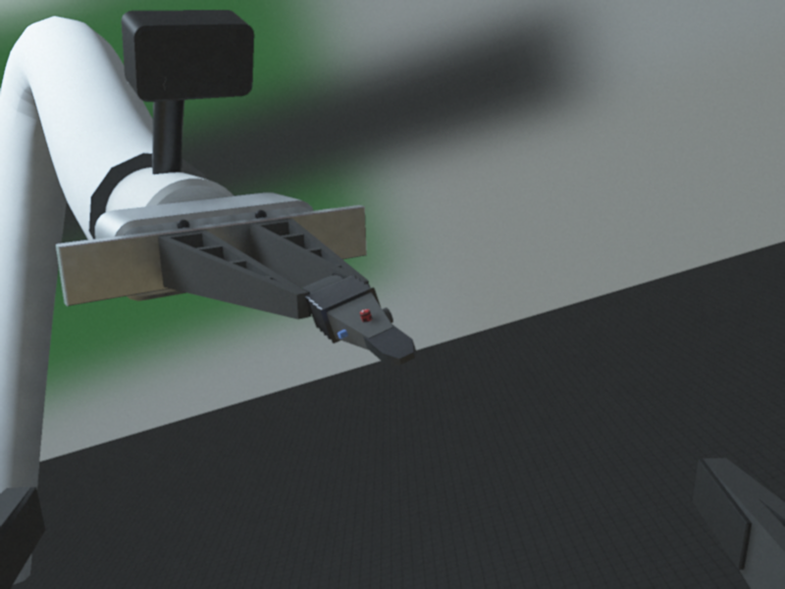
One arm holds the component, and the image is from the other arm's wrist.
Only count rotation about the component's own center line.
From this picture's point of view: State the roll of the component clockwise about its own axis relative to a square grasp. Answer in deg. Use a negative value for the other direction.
-16
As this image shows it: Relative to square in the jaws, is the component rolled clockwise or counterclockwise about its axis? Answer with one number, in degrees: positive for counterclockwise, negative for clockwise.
16
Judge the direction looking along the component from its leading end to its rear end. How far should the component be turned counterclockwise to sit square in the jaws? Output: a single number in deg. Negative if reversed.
-16
